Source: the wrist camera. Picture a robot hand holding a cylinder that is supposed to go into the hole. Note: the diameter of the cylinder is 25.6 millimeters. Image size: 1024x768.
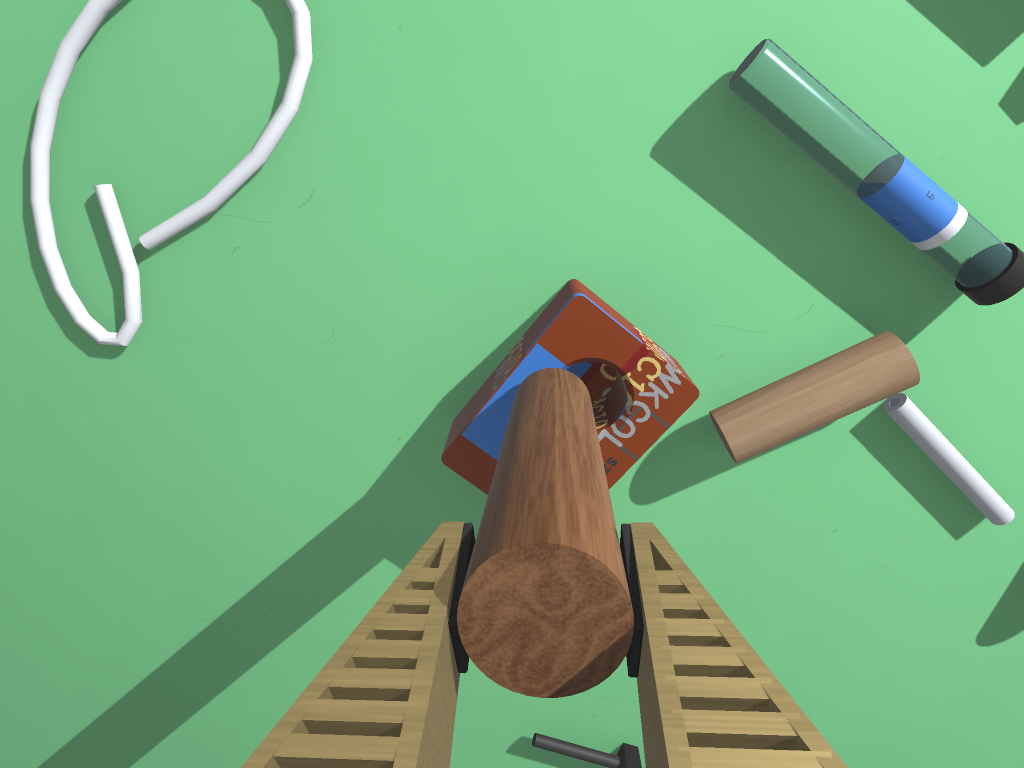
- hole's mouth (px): [589, 399]
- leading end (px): [552, 405]
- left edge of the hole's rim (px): [552, 405]
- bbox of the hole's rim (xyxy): [551, 363, 628, 434]
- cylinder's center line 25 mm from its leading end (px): [551, 428]
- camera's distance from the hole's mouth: 20.7 cm
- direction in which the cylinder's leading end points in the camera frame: [0.08, -0.23, 0.97]
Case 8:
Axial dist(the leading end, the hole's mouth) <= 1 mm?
no
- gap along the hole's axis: 5.6 mm
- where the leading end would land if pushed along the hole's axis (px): [552, 399]
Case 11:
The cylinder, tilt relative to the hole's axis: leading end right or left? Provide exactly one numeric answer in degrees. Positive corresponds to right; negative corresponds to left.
1
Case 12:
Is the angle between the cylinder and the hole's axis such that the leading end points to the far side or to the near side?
far side
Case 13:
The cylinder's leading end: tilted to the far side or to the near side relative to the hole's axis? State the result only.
far side
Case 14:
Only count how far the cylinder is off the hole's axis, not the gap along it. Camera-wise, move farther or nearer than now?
Farther
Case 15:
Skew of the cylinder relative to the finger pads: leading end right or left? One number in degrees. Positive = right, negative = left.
0
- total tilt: 6 degrees
